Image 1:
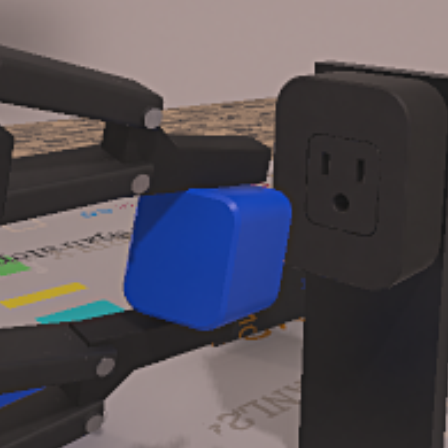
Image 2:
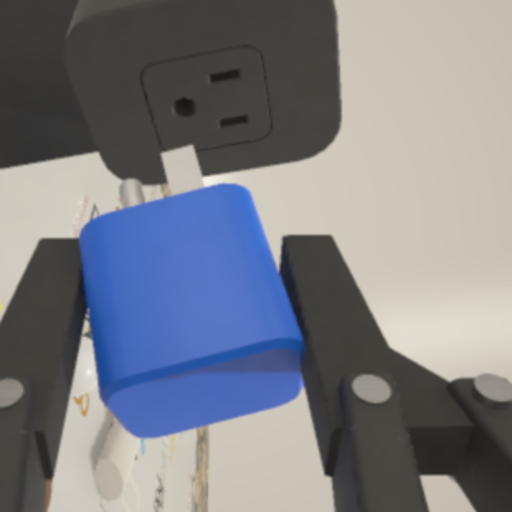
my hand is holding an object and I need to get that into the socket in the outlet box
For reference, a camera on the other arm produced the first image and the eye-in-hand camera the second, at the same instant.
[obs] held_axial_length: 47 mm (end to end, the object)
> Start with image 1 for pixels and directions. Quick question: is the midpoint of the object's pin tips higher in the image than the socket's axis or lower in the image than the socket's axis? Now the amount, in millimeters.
7.2 mm lower

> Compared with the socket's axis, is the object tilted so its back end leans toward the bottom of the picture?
No

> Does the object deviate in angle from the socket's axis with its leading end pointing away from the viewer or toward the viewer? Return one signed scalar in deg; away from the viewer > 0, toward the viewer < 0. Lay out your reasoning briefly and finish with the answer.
If it were straight, the object would be seen about 41° from end-on
It's seen about 26° from end-on
Its back end leans 41 - 26 = 15° toward the viewer, so its leading end points away from the viewer
Answer: +15

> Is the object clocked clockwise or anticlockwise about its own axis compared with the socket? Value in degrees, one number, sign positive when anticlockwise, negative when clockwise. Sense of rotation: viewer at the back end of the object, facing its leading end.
-3

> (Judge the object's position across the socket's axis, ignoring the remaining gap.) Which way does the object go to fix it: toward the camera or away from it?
Toward the camera, 8.3 mm.
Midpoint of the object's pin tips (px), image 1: [264, 236]
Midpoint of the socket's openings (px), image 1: [341, 184]
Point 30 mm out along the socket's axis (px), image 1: [281, 203]
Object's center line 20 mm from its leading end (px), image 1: [231, 243]
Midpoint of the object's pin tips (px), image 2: [157, 177]
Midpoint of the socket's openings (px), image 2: [208, 103]
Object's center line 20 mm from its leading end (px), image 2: [177, 258]
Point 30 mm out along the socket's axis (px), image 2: [210, 181]
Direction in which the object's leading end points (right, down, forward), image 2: [-0.20, -0.79, 0.58]
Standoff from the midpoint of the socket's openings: 31.4 mm
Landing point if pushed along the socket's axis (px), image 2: [163, 96]
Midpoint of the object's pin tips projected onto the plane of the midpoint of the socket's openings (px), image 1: [328, 213]
